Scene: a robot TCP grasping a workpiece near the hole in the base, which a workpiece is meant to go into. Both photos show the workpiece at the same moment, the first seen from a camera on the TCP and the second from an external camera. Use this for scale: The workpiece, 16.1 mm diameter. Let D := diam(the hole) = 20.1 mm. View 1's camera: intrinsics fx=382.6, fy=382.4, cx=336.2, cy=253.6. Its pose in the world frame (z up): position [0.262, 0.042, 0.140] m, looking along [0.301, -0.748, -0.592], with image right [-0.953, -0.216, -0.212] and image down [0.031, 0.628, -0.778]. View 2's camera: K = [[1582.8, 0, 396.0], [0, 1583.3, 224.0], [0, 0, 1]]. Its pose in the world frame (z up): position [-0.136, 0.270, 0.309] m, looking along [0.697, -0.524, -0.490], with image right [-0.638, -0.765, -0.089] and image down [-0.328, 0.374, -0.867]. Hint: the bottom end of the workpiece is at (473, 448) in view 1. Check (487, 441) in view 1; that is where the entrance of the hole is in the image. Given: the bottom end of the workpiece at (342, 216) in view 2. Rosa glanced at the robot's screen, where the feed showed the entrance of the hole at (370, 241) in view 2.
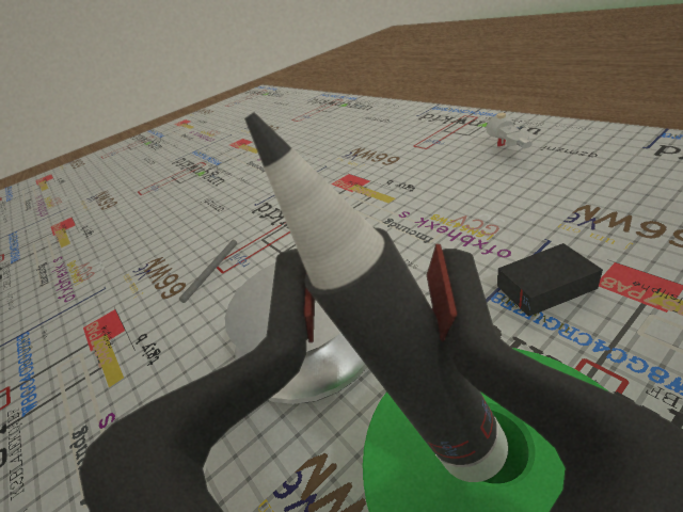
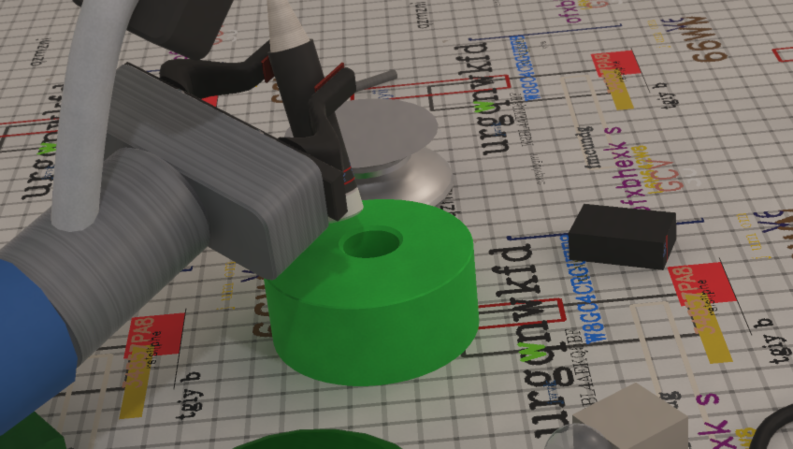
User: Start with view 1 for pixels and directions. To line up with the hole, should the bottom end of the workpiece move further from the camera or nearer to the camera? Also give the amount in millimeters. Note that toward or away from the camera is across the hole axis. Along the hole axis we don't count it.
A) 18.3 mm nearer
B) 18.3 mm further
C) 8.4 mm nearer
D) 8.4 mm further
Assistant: D
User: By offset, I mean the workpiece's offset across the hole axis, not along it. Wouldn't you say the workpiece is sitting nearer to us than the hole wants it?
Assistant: Yes
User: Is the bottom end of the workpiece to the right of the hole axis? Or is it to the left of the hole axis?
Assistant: left
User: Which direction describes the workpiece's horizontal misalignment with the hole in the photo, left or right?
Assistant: Left
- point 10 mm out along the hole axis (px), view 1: (488, 421)
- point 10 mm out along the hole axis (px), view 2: (368, 216)
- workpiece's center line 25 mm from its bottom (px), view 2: (321, 148)
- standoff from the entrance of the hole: 12.2 mm
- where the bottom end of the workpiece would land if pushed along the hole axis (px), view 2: (345, 246)
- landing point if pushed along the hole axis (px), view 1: (473, 470)
